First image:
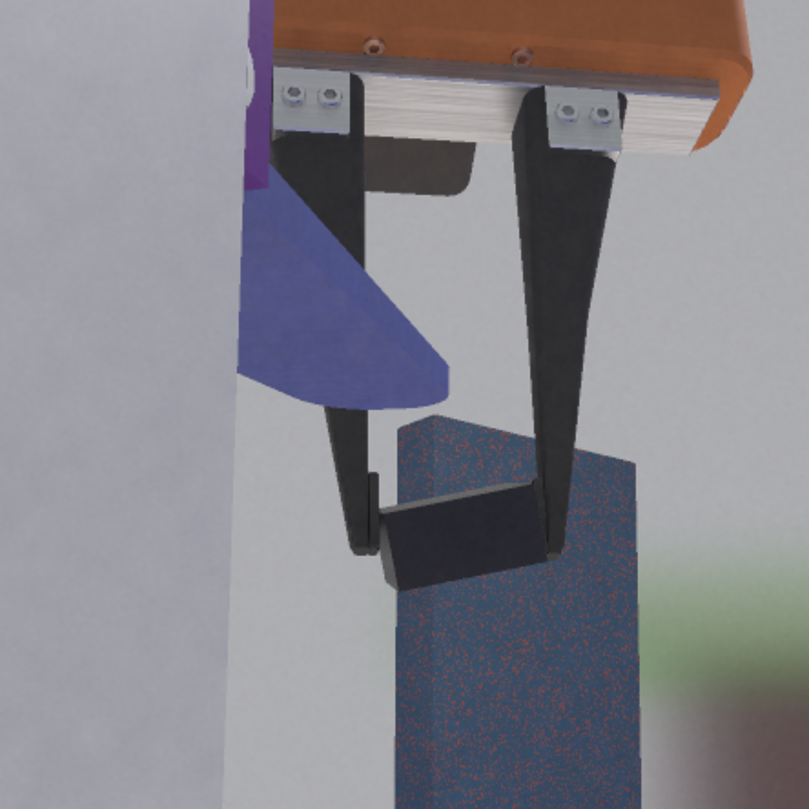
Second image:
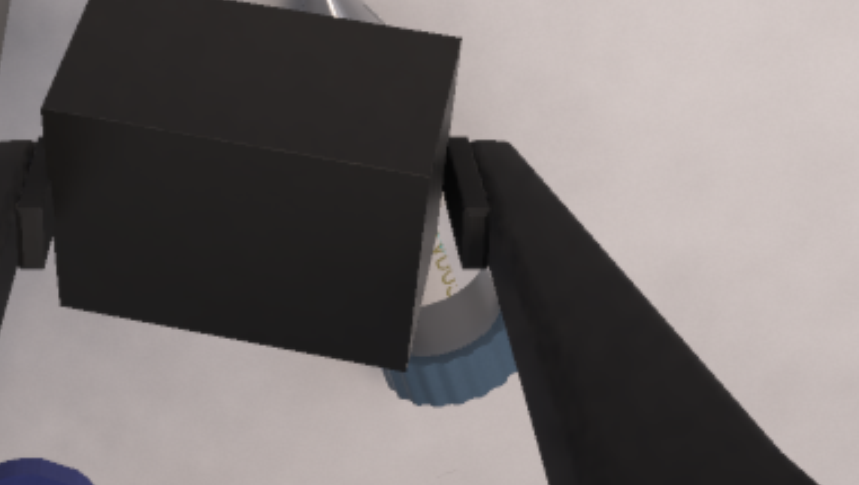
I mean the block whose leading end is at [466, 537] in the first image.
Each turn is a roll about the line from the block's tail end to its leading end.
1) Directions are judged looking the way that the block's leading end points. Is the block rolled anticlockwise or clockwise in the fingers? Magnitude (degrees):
13° clockwise

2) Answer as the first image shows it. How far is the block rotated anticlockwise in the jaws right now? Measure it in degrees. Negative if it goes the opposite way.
+13

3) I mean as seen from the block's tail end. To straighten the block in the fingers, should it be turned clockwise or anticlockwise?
anticlockwise

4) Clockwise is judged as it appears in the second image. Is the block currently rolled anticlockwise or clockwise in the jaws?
clockwise

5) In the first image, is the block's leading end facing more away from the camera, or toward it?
toward
